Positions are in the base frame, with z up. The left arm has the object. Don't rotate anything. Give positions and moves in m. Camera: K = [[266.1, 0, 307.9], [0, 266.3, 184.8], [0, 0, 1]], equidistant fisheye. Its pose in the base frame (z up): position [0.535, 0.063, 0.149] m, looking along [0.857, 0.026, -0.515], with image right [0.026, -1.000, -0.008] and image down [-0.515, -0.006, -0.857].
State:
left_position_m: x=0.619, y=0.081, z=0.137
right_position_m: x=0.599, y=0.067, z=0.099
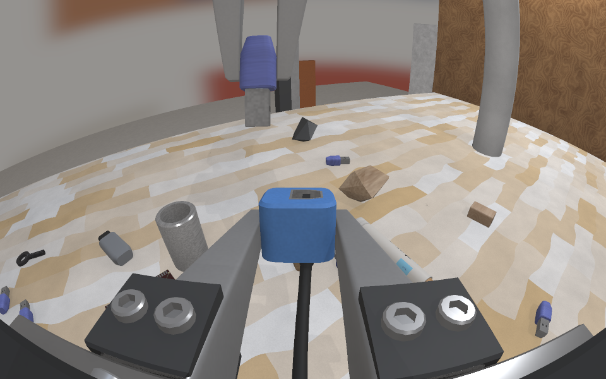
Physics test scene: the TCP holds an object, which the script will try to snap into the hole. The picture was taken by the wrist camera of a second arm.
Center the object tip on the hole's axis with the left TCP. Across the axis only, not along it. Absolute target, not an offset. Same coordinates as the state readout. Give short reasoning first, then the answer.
Now at x=0.619, y=0.081, z=0.137
Move by x=-0.014, y=-0.016, z=0.004
x: 0.619 - 0.014 = 0.605
y: 0.081 - 0.016 = 0.065
z: 0.137 + 0.004 = 0.141
Final answer: x=0.605, y=0.065, z=0.141
